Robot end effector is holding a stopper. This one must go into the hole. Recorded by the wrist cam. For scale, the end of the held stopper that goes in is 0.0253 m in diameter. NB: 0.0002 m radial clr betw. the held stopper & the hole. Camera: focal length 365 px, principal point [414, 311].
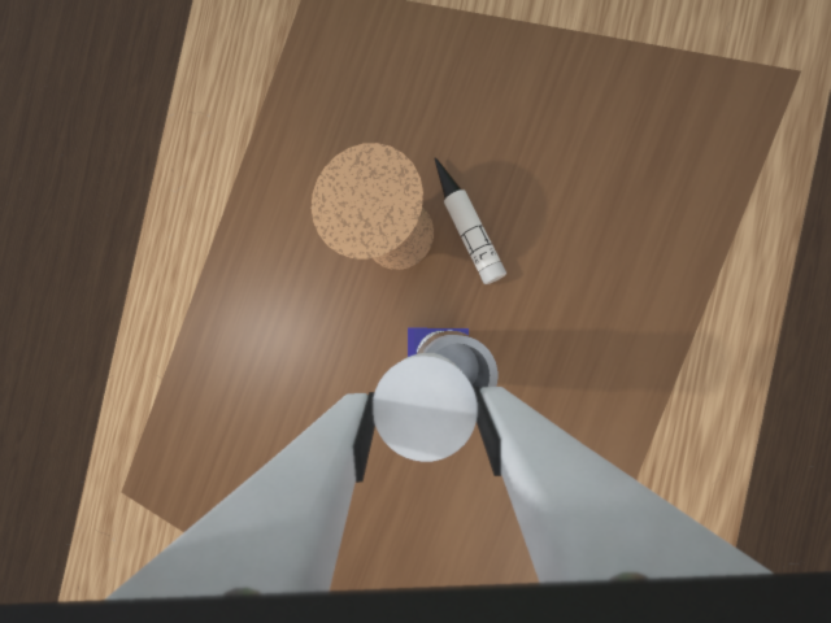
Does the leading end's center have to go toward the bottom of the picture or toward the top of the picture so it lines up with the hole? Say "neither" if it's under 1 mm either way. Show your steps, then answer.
Leading end at [428, 386], hole at [458, 375]
Gap along the axis ≈ 26.6 mm
Pushed straight in, it lands at [427, 376]
Its miss has a component of 1.6 px toward the bottom of the picture
Scale that way ≈ 2.47 px/mm
Offset = 1.6 / 2.47 = 0.6 mm
So: neither
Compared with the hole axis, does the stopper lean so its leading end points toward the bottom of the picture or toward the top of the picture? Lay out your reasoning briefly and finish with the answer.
Leading end at [428, 386]
20 mm back along its center line: [425, 400]
If it were straight, that would be at [429, 396]
The difference has a component of 3.4 px toward the bottom of the picture
At about 3.6 px/mm, that's 3.4 / 3.6 = 0.9 mm
Its back end leans asin(0.9 / 20) = 3° that way, so its leading end points toward the top of the picture
So: Up
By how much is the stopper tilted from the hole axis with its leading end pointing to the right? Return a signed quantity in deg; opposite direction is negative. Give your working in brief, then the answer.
Leading end at [428, 386]
20 mm back along its center line: [425, 400]
If it were straight, that would be at [429, 396]
The difference has a component of 3.9 px to the left
At about 3.56 px/mm, that's 3.9 / 3.56 = 1.1 mm
Its back end leans asin(1.1 / 20) = 3° that way, so its leading end points to the right
So: 3
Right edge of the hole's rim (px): [489, 375]
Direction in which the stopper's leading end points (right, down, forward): [0.07, 0.01, 1.00]
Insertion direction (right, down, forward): [0.02, 0.06, 1.00]
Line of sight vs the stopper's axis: 11°
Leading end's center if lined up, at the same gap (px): [466, 384]
